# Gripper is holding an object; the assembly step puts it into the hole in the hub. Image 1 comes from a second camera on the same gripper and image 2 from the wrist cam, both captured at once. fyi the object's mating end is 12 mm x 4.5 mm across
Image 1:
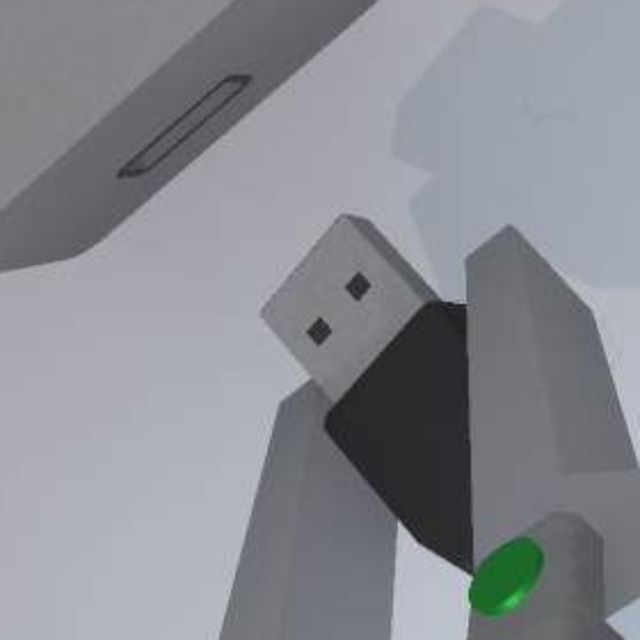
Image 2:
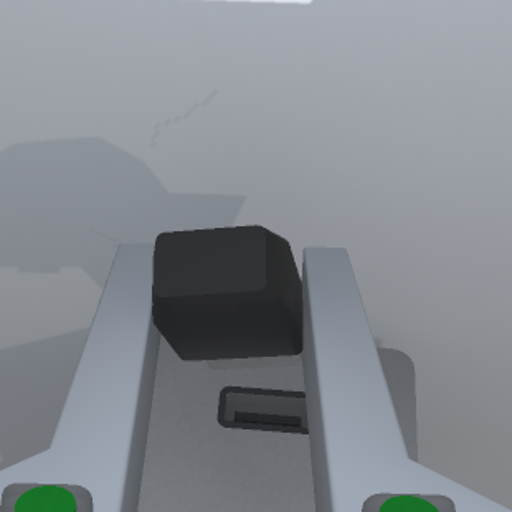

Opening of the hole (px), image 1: (184, 126)
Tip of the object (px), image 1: (312, 265)
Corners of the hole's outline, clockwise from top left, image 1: (124, 170), (225, 81), (244, 83), (146, 168)
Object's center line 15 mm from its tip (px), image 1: (420, 388)
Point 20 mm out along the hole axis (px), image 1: (319, 306)
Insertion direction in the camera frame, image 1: [-0.60, -0.80, 0.03]
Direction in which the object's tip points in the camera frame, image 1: [-0.62, -0.70, 0.35]
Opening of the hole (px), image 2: (268, 409)
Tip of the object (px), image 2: (256, 351)
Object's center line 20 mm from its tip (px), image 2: (229, 298)
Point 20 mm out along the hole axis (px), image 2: (275, 329)
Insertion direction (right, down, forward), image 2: [0.01, 0.61, 0.79]
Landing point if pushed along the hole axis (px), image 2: (252, 417)
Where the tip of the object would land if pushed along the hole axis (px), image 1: (195, 110)
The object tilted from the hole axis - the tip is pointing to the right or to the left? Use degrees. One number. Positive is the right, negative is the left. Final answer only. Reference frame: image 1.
-4
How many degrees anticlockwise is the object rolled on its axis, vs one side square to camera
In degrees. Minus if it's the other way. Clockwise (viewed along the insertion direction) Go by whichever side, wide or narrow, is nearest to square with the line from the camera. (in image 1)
20
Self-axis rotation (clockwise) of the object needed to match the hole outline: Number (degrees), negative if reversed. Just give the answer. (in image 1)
4
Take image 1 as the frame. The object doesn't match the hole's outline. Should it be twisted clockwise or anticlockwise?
clockwise
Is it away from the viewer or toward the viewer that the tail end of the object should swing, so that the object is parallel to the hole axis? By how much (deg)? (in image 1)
19° away
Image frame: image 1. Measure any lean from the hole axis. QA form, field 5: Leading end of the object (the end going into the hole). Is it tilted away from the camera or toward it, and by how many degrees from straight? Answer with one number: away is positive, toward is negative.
19°
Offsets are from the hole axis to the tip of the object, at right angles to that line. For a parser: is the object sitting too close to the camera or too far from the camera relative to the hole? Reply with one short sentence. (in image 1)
It is too close to the camera.
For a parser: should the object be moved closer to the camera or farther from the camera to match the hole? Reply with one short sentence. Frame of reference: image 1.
It should be moved farther from the camera.
